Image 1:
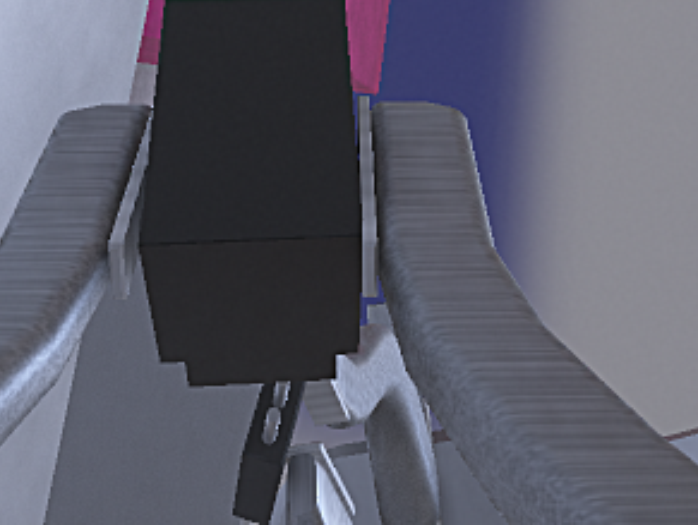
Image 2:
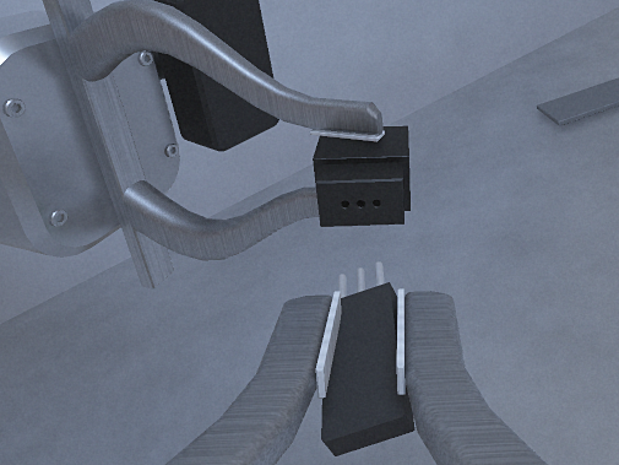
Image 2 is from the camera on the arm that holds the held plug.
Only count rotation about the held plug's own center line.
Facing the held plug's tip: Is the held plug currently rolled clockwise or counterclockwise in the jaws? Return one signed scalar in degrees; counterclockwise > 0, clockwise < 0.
-17.3
